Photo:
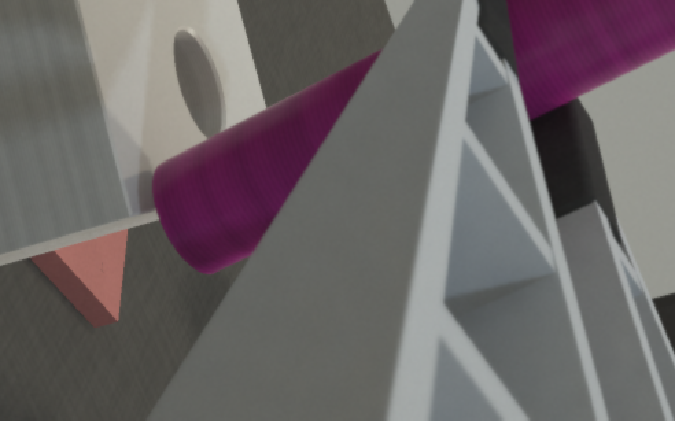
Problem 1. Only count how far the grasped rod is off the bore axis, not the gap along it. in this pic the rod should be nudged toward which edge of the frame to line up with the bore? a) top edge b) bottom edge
a

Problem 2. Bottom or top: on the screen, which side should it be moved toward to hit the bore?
top

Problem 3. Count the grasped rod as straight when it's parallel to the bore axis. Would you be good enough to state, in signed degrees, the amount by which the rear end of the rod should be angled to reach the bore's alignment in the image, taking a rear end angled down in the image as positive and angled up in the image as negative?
+10°

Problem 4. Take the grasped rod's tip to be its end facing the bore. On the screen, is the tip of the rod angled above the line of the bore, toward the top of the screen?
No

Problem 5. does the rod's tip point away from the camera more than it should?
yes

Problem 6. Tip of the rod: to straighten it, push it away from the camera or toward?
Toward

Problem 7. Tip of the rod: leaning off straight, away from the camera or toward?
Away

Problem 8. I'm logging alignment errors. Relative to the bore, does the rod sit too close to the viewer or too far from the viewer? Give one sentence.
It sits too close to the viewer.

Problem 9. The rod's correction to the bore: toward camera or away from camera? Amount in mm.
Away from camera, 28 mm.

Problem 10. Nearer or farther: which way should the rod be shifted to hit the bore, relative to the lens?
Farther
